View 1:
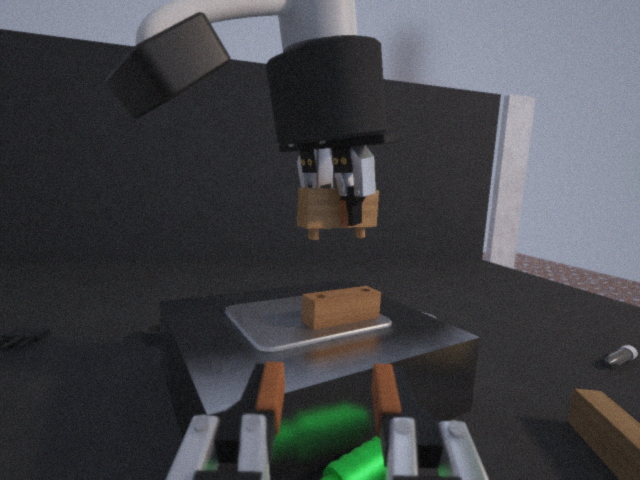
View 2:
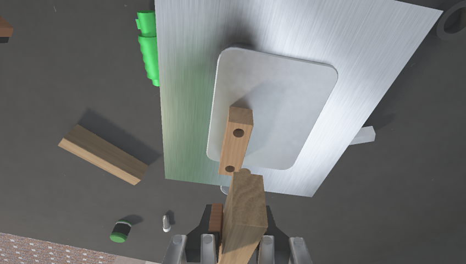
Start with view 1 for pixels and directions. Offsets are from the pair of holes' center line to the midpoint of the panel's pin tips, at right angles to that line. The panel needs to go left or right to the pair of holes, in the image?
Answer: Right
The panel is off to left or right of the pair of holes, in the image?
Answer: Left
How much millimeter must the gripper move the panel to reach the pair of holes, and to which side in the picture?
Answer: 7 mm to the right
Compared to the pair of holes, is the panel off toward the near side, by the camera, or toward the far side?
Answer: Toward the near side, 2 mm.
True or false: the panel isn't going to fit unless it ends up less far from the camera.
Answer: False
